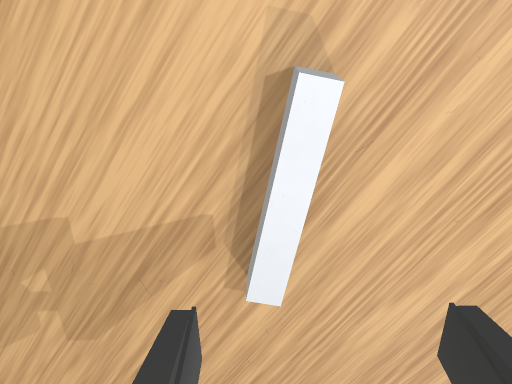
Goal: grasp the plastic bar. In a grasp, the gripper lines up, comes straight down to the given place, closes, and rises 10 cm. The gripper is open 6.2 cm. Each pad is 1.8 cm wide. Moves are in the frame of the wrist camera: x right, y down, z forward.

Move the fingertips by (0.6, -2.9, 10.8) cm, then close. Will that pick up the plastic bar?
Yes.

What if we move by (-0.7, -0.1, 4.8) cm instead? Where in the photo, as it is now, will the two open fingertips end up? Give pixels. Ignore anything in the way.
(198, 283) and (361, 281)

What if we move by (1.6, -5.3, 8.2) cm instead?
(258, 157) and (391, 154)

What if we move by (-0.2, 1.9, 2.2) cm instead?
(202, 369) and (400, 366)

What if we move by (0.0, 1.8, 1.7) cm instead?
(207, 371) and (415, 369)

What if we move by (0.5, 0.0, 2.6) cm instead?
(225, 304) and (418, 301)

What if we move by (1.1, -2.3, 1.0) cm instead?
(243, 237) and (463, 233)

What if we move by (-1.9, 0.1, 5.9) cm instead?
(175, 281) and (326, 279)
